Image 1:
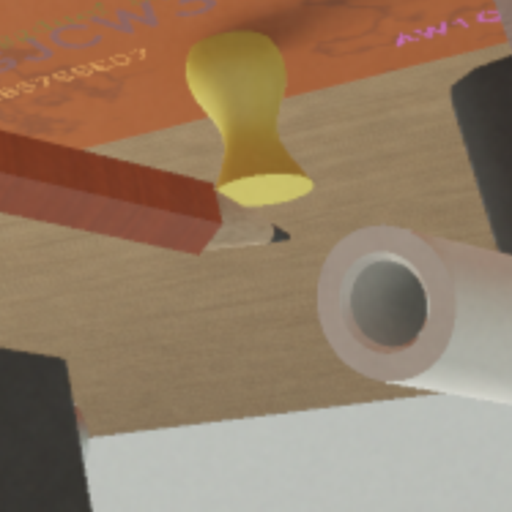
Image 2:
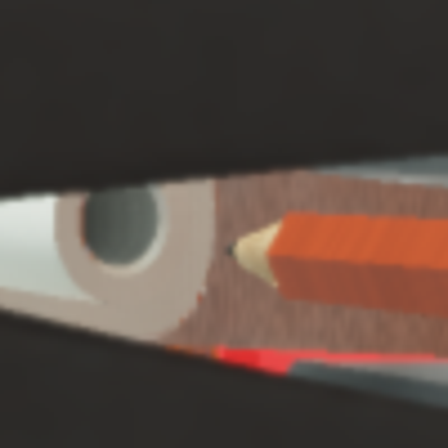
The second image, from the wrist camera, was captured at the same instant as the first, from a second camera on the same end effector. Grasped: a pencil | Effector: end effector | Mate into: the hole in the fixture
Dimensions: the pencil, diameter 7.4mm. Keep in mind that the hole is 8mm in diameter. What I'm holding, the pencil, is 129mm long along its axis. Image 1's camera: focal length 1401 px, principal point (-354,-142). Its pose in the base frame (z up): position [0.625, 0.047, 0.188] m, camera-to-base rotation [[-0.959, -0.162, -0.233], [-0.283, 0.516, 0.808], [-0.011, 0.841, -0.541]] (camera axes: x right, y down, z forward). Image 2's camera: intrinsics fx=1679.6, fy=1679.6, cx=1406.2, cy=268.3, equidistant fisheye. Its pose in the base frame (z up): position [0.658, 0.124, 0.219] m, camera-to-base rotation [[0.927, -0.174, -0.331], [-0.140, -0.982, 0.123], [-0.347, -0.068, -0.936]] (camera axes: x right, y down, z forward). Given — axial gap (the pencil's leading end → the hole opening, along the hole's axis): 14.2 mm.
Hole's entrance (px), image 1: (383,302)
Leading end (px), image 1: (286,236)
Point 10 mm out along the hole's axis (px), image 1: (311,286)
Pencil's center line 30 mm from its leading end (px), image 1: (38,179)
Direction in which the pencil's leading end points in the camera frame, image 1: [0.87, 0.27, 0.40]
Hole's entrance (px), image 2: (123,220)
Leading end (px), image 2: (228,250)
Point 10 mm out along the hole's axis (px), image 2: (172,223)
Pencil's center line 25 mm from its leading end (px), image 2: (392,263)
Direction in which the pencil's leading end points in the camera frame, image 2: [-0.94, -0.05, 0.35]
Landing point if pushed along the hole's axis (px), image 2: (155,244)
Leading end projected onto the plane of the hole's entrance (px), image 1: (388,260)
